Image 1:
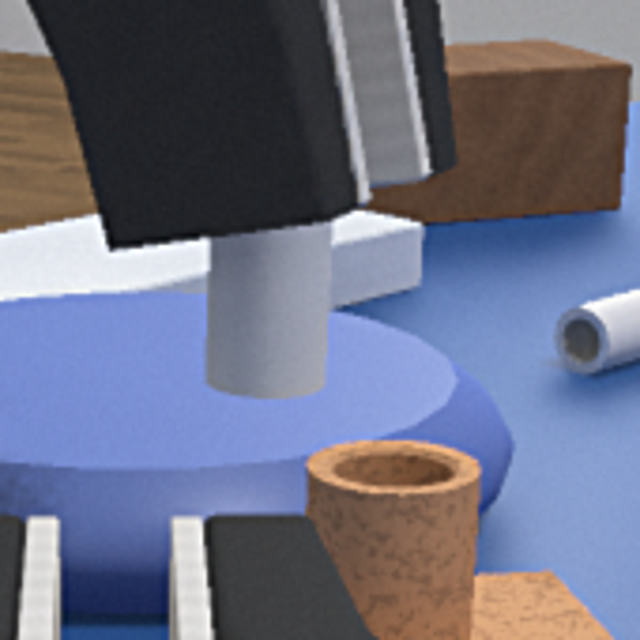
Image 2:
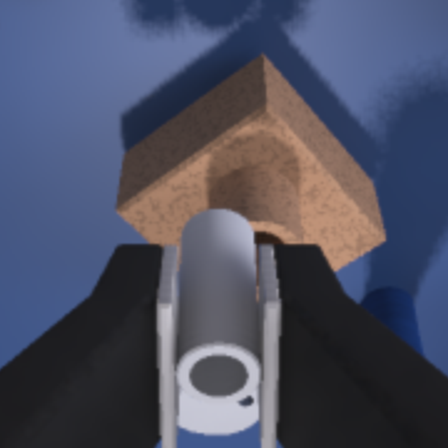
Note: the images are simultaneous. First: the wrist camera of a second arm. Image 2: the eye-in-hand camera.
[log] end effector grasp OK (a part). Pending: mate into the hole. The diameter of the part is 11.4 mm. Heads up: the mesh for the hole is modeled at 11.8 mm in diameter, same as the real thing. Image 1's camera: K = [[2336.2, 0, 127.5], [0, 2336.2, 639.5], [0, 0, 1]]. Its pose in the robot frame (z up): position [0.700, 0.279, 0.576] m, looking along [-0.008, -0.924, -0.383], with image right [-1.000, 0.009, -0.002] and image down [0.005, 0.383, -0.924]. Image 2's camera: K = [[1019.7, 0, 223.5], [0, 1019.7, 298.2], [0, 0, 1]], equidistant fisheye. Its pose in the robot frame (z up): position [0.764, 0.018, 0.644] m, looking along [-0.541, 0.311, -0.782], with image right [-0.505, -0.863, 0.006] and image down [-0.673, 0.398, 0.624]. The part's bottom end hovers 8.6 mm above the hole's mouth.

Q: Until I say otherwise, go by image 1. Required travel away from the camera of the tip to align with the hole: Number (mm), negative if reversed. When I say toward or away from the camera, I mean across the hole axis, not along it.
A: 1.4
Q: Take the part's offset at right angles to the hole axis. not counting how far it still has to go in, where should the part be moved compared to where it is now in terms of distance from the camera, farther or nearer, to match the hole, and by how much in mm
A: farther, 1.4 mm
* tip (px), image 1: [265, 381]
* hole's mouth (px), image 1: [393, 466]
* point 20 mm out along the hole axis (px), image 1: [402, 261]
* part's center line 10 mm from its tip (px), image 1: [269, 278]
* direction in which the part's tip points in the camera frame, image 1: [-0.02, 0.92, 0.39]
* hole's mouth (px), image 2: [256, 261]
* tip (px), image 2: [217, 239]
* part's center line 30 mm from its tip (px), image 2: [218, 372]
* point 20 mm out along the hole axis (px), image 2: [260, 339]
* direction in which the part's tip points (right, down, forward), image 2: [-0.01, -0.64, 0.77]
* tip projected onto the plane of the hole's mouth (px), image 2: [217, 208]
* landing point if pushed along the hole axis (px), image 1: [263, 467]
